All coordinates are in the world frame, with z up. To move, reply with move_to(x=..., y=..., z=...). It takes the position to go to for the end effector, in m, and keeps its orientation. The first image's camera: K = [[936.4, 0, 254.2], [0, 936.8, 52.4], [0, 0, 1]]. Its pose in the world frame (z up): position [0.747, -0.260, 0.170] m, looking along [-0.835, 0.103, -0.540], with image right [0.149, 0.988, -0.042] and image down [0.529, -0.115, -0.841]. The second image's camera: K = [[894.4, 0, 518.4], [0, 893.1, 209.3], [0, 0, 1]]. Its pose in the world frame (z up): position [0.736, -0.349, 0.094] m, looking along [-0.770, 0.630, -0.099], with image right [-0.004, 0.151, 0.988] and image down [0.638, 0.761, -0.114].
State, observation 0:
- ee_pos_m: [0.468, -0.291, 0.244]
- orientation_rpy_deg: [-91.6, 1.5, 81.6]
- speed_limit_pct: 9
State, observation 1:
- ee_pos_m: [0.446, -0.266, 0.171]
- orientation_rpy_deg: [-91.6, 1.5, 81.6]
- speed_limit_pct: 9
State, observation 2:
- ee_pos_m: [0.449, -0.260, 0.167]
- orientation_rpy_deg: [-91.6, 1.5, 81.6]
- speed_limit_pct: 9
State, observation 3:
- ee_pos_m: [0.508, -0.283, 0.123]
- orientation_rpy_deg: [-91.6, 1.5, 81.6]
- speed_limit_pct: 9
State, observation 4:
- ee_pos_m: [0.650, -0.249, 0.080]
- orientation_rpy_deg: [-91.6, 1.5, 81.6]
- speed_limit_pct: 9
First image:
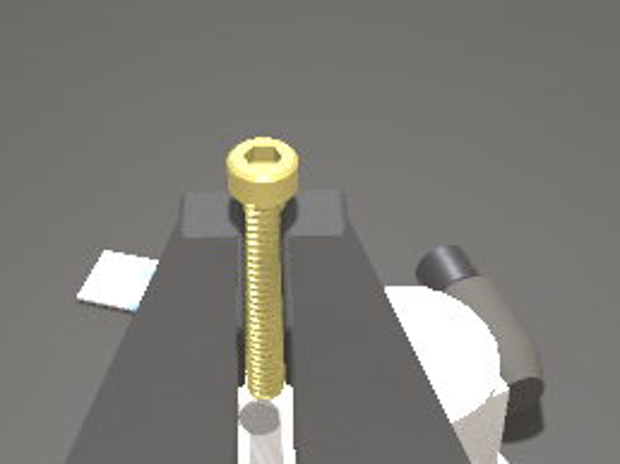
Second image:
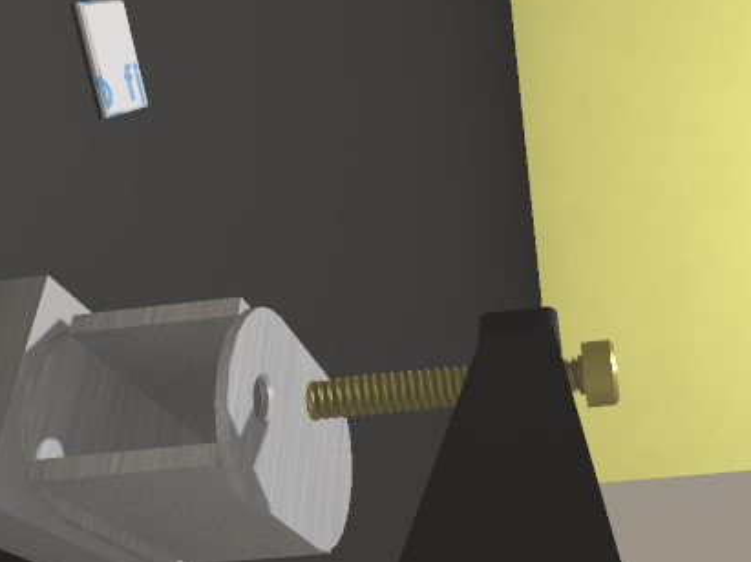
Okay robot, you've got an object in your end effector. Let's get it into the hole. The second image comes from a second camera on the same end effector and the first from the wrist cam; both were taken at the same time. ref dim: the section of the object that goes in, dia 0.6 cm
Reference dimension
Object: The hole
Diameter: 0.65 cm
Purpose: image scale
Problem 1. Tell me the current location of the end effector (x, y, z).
[0.650, -0.249, 0.080]
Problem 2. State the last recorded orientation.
[-91.6, 1.5, 81.6]
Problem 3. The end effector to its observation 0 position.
move_to(x=0.468, y=-0.291, z=0.244)
